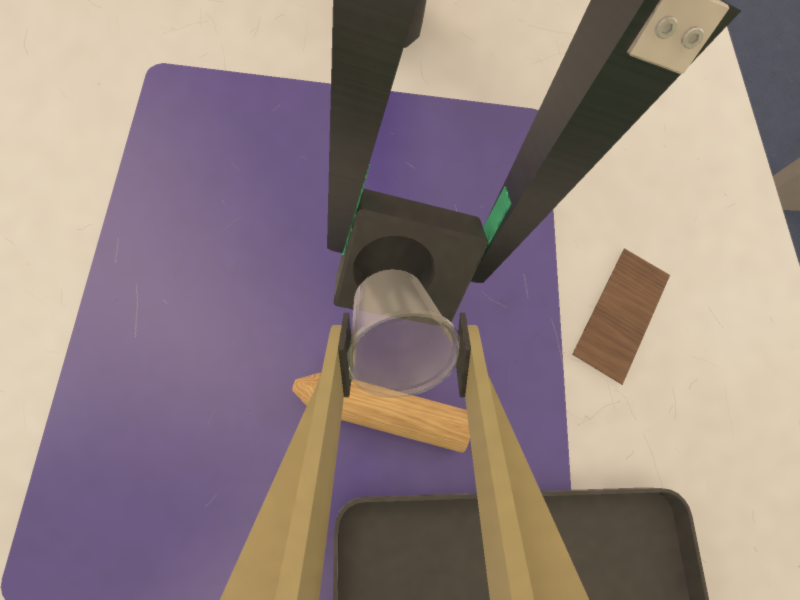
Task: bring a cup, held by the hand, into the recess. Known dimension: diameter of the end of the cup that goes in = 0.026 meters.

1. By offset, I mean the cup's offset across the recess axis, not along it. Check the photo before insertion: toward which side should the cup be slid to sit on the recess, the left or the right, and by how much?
The right, 2 mm
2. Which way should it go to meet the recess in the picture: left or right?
Right
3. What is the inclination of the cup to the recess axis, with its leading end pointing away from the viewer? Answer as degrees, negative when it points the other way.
-0.8
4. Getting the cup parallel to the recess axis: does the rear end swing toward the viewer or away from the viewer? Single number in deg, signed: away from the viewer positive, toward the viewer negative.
-0.8
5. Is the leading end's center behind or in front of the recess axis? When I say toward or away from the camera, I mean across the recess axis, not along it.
behind
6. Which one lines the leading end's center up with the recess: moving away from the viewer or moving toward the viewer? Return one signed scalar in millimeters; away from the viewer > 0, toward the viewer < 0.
-3
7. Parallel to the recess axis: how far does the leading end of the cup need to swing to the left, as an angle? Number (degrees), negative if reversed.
-7.4
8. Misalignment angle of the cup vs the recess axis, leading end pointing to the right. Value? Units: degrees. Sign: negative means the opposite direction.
-7.4
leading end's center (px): (389, 298)
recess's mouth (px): (394, 271)
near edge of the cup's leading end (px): (387, 270)
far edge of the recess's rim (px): (395, 303)
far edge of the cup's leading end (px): (390, 324)
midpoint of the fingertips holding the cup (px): (404, 337)
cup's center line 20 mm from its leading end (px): (398, 335)
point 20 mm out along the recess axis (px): (396, 303)
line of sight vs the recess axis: 35.1°
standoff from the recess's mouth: 14 mm
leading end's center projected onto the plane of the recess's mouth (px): (388, 277)
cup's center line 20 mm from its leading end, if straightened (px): (391, 335)
